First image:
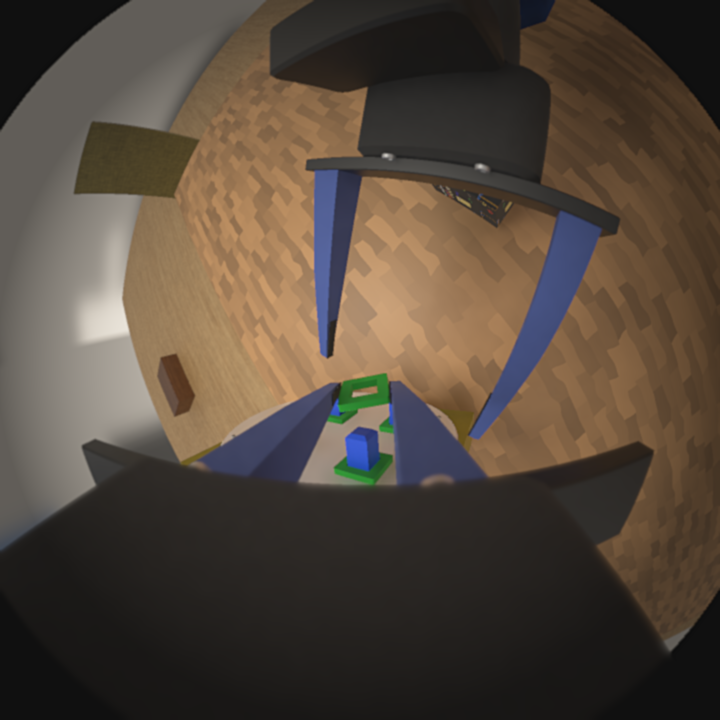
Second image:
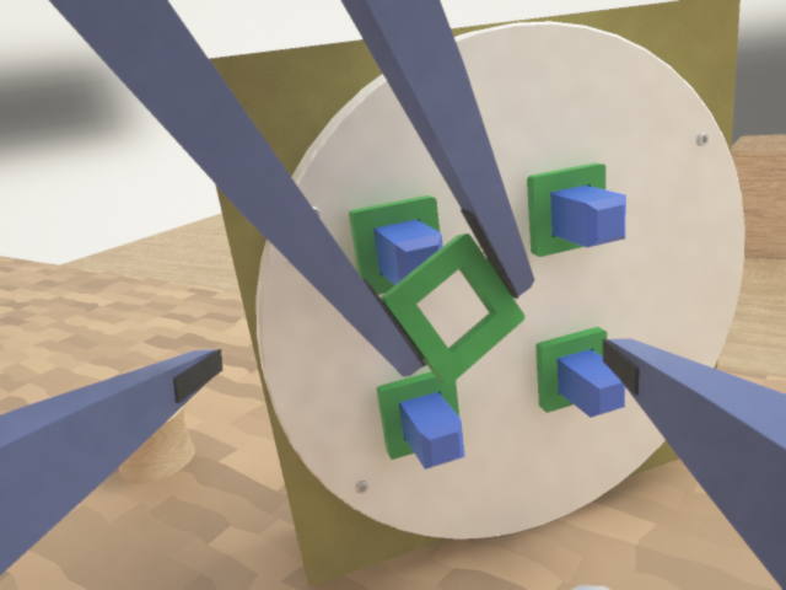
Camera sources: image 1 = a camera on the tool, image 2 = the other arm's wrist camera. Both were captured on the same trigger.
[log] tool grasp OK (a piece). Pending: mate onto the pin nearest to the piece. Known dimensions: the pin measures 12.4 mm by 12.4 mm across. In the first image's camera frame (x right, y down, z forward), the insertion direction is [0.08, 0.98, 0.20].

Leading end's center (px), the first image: [365, 395]
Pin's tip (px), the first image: [361, 431]
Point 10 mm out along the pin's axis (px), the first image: [359, 412]
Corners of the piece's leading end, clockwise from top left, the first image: [344, 387], [388, 379], [390, 404], [339, 412]
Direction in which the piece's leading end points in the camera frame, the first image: [0.24, 0.89, 0.38]
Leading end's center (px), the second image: [450, 308]
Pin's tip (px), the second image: [423, 264]
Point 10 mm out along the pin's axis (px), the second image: [438, 275]
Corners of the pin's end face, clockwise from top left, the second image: [405, 251], [438, 244], [441, 276], [410, 284]
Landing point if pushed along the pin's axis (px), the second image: [423, 285]
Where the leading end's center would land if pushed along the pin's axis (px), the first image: [367, 426]
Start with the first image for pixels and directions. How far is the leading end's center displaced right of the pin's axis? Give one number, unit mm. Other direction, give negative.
+3.5
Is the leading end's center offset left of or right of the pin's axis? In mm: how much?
3.5 mm right
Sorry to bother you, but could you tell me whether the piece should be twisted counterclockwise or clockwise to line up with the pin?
Clockwise
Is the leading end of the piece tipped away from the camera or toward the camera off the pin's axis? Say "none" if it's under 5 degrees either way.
Away
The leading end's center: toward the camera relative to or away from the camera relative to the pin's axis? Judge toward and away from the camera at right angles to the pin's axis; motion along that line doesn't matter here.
Away
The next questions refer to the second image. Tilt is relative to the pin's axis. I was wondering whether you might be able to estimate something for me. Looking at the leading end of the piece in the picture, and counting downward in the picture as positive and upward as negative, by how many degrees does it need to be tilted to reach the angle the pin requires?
-15°
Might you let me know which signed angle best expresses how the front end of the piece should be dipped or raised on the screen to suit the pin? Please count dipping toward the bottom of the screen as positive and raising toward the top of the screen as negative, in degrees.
-15°
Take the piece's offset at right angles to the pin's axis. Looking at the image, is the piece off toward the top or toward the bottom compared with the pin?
It's off toward the bottom of the image.
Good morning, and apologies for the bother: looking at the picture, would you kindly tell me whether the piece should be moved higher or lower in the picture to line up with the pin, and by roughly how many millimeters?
Higher, by 5.5 mm
